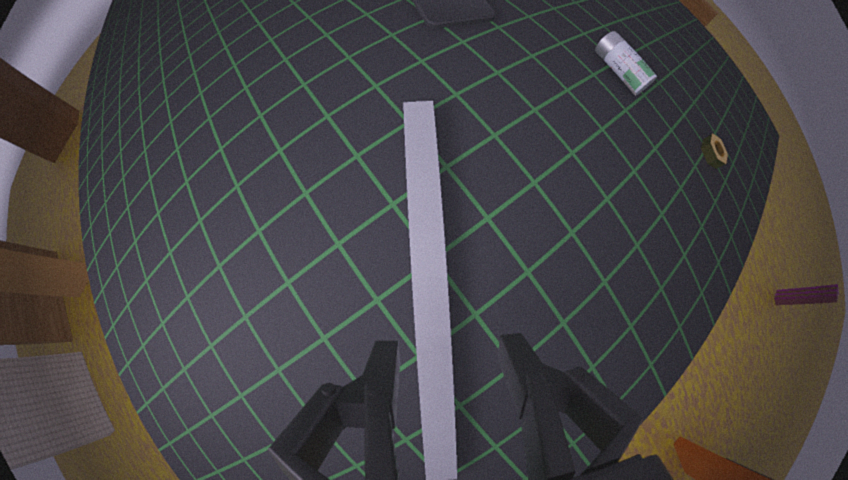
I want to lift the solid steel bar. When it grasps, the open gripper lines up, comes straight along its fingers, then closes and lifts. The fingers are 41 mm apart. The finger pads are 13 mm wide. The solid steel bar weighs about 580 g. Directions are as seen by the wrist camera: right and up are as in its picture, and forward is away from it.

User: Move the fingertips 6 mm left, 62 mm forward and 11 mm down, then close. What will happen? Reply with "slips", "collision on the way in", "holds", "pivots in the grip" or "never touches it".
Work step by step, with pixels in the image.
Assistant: Open fingertips: (397, 332) and (463, 329)
Their height above the table: 10 mm
Way in: clear.
The fingers overlap it by 7 mm from their tips.
Width at the pads: 21 mm
Once gripped, the pads press on it head-on.
Weight: about 580 g
Center of mass: (430, 293)
The pads can hold that.
Answer: holds

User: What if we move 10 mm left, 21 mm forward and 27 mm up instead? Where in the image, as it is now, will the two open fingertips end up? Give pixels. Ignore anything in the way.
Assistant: (380, 280) and (468, 277)

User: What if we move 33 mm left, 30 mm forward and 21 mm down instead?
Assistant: (343, 365) and (420, 366)

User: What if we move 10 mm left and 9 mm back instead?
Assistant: (370, 360) and (478, 356)

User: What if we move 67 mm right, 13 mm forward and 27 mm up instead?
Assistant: (546, 280) and (615, 273)
